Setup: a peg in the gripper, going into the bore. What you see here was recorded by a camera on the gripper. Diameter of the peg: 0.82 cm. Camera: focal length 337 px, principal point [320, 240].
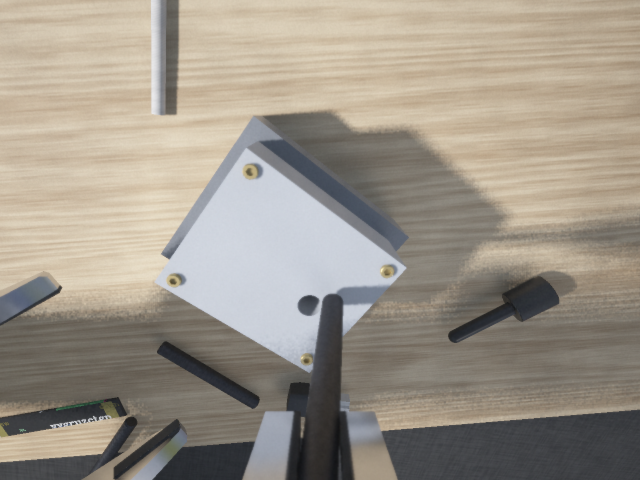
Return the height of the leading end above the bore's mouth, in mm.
3.9

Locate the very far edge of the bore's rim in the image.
[310, 315]

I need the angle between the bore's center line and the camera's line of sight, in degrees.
31.4

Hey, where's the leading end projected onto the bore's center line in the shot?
[309, 311]

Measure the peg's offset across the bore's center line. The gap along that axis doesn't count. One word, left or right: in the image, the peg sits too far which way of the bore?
right

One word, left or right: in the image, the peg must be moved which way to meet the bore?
left

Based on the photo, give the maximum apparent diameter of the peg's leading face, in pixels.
17

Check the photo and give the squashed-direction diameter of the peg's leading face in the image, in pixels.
15

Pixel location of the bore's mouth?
[309, 305]

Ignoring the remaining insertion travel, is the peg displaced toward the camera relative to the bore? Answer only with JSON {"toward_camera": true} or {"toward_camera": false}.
{"toward_camera": true}

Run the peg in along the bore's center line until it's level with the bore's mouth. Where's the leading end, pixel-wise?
[332, 296]

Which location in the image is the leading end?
[332, 301]

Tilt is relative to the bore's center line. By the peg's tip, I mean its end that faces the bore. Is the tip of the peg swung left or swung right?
It's swung right.

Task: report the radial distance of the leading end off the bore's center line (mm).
9.7
